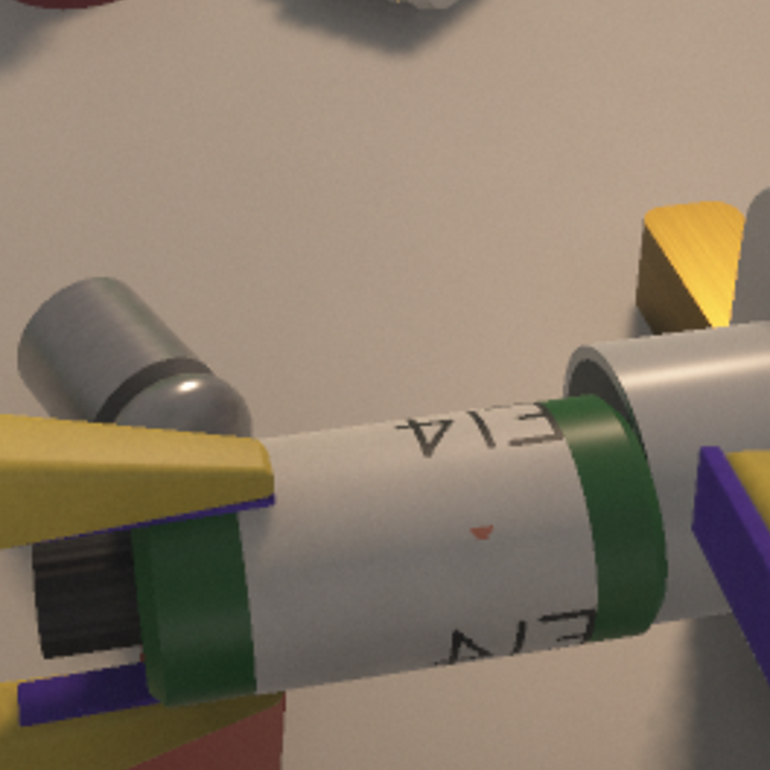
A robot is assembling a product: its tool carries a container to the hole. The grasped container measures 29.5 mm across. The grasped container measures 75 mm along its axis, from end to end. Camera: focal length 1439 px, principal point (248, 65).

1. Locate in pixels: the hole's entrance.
(607, 482)
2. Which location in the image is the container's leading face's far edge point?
(598, 513)
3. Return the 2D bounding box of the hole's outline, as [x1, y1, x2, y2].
[566, 359, 655, 610]
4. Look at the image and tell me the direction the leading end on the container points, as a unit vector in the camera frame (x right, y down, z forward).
[0.99, -0.11, 0.10]
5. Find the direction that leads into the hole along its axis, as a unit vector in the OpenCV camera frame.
[0.99, -0.11, 0.10]
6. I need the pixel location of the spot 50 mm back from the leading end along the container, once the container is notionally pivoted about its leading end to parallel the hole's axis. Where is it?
(238, 566)
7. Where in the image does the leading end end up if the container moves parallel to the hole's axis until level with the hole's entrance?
(634, 508)
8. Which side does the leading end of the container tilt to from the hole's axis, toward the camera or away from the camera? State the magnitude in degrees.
0.0°
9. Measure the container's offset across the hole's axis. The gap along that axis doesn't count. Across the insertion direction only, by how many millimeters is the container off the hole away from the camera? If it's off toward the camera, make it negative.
-9 mm
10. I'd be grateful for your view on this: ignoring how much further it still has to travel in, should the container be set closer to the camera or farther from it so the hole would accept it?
farther
